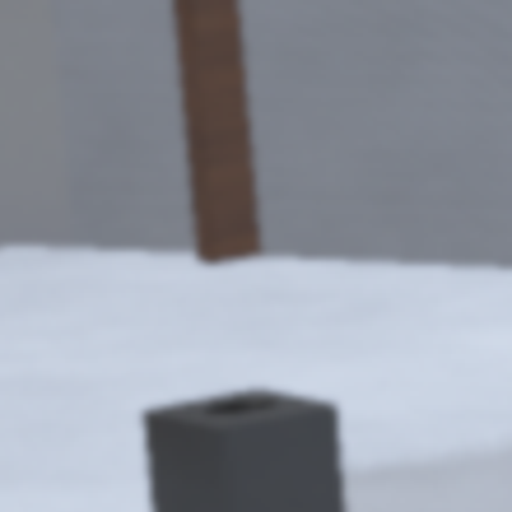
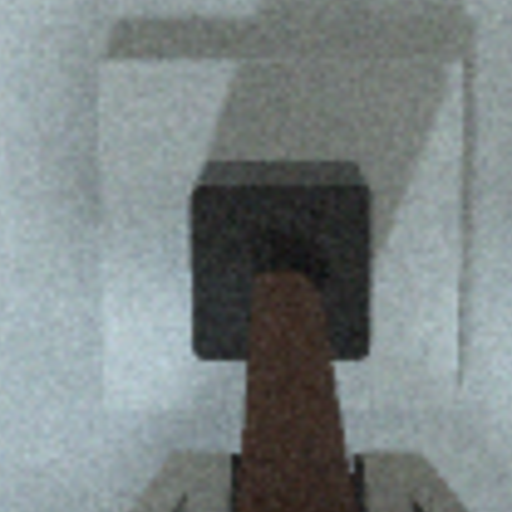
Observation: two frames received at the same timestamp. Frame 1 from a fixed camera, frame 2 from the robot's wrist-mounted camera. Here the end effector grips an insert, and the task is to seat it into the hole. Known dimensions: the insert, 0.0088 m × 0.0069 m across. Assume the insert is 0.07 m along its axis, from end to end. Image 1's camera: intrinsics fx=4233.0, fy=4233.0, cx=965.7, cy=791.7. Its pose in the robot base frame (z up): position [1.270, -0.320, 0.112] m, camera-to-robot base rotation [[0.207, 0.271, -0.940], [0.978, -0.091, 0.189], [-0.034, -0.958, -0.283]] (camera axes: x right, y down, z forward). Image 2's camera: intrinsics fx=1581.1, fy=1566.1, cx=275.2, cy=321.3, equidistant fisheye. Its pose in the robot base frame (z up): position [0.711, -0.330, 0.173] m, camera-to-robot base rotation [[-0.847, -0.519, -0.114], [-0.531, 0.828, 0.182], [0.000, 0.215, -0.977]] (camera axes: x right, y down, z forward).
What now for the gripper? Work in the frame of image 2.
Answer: It's lined up and straight, so slide it straight in.
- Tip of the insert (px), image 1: x=229, y=259
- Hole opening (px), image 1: x=239, y=407
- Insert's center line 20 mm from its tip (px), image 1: x=215, y=110
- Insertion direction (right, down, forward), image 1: [0.03, 0.96, 0.28]
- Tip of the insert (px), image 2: x=279, y=313
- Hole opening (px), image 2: x=281, y=273
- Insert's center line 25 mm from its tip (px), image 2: x=280, y=374
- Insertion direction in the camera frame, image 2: [0.00, -0.21, 0.98]
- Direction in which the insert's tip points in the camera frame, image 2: [0.00, -0.21, 0.98]
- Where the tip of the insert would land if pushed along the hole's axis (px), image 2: x=278, y=275
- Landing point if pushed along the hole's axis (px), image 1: x=242, y=407
